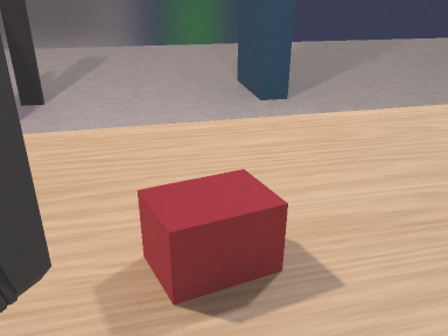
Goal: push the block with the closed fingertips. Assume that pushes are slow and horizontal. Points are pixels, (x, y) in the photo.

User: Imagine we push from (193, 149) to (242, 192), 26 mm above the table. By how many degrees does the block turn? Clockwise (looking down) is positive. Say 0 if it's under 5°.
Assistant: 32
